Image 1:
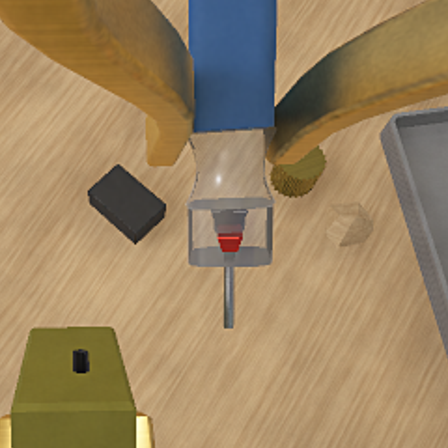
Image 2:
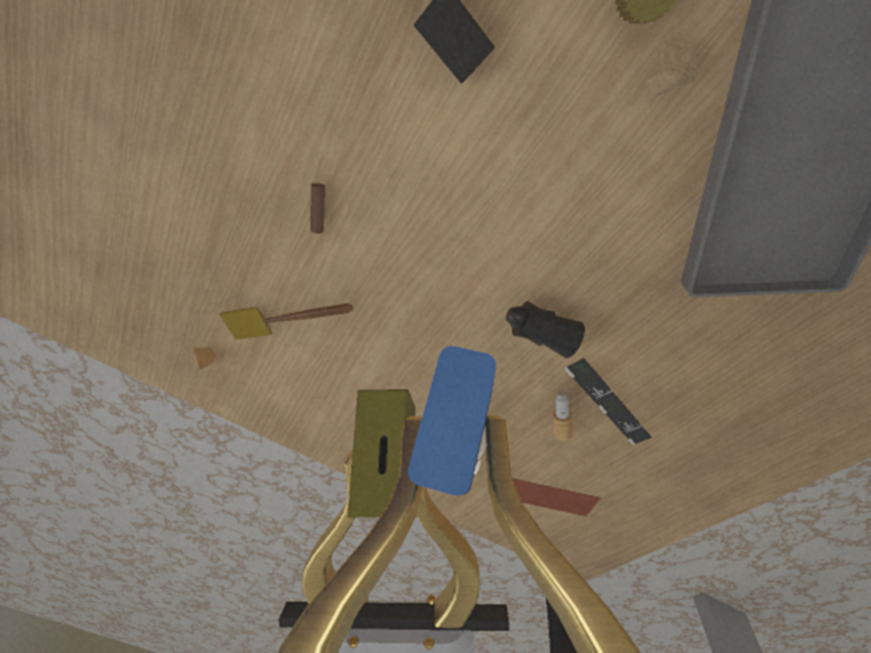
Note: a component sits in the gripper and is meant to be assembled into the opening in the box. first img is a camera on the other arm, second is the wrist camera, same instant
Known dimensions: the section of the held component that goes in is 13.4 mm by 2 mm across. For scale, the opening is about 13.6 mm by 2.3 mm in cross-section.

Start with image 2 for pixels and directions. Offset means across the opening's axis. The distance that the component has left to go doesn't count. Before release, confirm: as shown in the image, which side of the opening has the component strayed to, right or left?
Right
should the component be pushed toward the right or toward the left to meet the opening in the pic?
toward the left
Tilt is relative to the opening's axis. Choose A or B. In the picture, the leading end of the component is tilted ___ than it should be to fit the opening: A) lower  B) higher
B
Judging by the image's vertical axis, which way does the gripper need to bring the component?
Down
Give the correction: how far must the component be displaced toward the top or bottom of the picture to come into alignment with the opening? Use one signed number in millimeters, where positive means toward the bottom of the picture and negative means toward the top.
+2.0 mm
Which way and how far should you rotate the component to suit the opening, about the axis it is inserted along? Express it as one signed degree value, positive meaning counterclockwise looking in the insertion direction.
+14.8°
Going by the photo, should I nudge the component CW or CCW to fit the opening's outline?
Nudge it 14.8° CCW.
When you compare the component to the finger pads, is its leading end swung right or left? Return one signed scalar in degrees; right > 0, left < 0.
2.6
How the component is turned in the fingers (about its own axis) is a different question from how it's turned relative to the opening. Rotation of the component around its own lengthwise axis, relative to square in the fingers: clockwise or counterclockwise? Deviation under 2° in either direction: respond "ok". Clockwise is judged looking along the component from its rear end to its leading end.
clockwise
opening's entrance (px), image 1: (80, 360)
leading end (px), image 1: (228, 319)
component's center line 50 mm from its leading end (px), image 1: (230, 61)
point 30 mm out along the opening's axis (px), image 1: (78, 214)
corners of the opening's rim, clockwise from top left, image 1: (75, 350), (85, 350), (87, 371), (75, 372)
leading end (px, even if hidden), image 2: (462, 446)
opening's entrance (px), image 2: (383, 454)
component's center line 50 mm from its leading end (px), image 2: (456, 426)
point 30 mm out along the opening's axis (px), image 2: (368, 444)
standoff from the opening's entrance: 7.7 mm
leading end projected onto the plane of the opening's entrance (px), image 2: (462, 449)
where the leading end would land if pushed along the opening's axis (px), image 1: (226, 354)
